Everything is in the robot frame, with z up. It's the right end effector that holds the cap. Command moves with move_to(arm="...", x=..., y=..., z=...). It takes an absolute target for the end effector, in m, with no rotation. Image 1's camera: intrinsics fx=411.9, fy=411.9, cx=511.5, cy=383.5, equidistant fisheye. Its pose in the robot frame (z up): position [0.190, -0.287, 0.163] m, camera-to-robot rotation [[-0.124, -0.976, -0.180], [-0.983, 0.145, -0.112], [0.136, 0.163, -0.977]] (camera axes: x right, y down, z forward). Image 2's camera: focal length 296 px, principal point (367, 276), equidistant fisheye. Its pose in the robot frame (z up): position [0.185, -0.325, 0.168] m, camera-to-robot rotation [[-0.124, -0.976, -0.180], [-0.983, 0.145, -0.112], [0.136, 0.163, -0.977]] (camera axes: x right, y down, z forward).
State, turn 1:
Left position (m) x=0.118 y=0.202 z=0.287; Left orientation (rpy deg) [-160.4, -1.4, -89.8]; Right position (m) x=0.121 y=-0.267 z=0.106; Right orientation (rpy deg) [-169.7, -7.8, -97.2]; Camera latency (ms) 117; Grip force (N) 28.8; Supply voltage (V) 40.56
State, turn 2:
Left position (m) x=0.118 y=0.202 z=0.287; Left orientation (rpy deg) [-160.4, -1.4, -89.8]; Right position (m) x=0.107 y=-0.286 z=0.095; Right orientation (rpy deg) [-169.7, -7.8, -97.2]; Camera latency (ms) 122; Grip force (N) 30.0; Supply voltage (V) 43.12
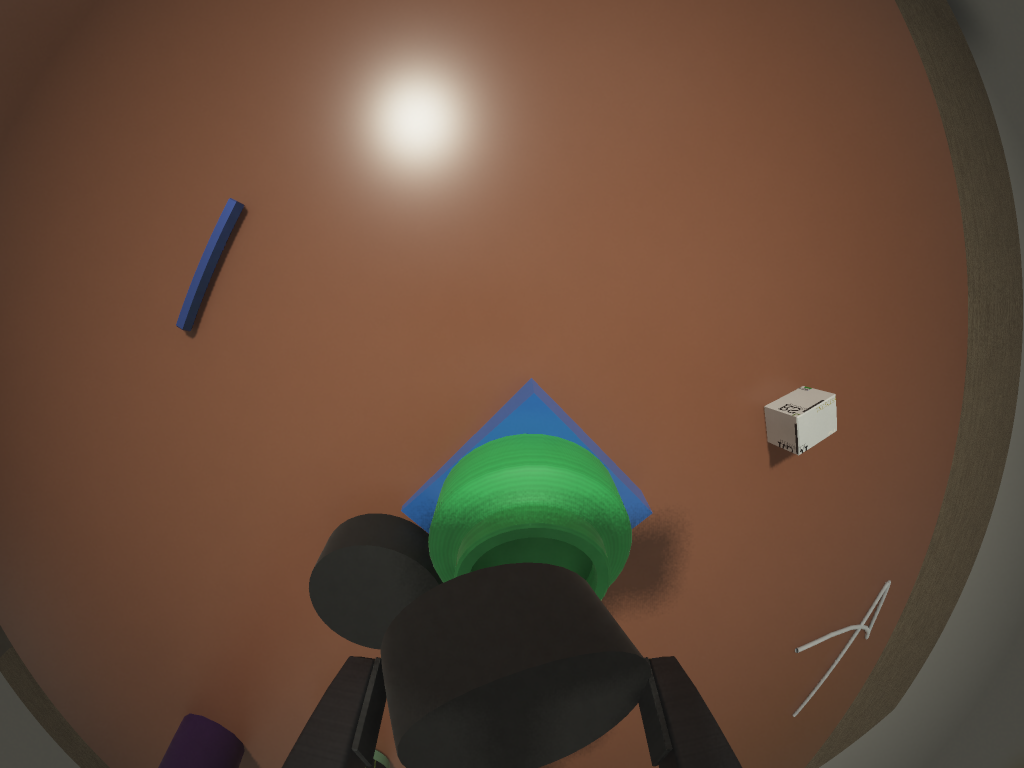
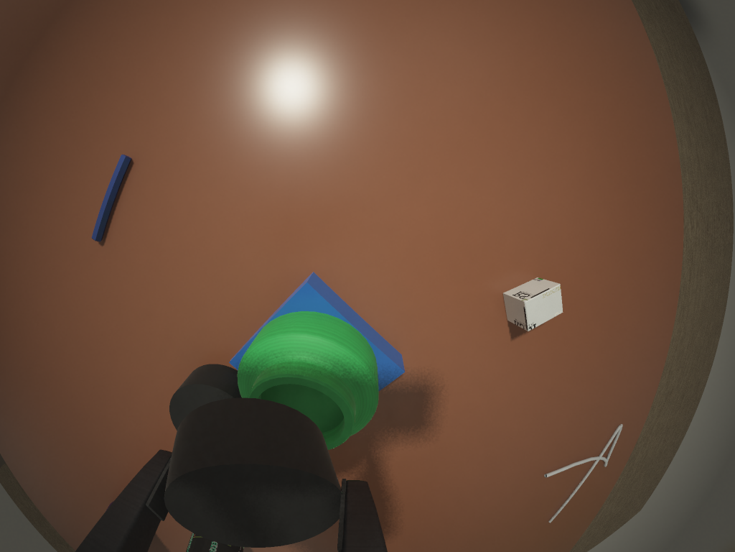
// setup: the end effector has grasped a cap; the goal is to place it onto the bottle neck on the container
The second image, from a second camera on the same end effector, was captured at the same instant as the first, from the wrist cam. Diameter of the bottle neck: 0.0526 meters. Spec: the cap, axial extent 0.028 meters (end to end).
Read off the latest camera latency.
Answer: 122 ms
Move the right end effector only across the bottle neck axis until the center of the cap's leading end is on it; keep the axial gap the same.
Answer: move_to(arm="right", x=0.095, y=-0.296, z=0.095)
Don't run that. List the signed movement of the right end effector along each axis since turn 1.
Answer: x=-0.014 y=-0.019 z=-0.011
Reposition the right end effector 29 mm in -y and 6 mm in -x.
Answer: move_to(arm="right", x=0.101, y=-0.315, z=0.095)
